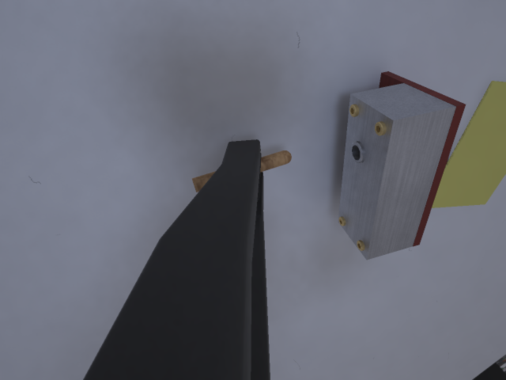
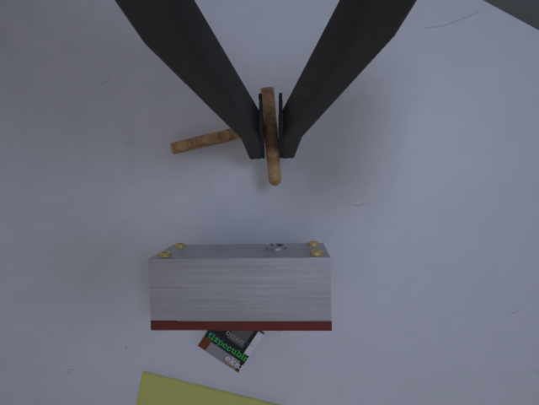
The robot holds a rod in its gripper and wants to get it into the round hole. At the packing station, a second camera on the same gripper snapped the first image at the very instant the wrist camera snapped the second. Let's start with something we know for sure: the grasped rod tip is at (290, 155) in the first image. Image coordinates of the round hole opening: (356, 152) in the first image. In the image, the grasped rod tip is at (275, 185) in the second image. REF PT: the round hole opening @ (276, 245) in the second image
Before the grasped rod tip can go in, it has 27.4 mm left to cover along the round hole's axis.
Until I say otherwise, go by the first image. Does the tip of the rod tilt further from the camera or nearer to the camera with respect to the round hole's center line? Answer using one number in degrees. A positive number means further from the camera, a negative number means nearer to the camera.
0
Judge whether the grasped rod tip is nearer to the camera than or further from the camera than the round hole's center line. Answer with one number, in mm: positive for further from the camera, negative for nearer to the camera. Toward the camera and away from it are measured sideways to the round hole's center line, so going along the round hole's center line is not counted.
8.5
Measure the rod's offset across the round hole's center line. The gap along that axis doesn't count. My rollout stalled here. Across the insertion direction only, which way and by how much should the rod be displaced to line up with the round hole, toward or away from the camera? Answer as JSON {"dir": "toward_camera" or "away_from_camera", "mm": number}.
{"dir": "toward_camera", "mm": 8.5}
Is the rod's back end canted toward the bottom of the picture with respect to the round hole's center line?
yes
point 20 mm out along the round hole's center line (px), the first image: (315, 162)
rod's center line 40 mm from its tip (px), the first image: (208, 181)
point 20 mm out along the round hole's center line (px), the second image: (275, 202)
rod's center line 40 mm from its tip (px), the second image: (268, 102)
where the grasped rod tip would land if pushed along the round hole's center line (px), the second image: (276, 241)
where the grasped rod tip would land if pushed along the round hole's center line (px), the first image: (344, 143)
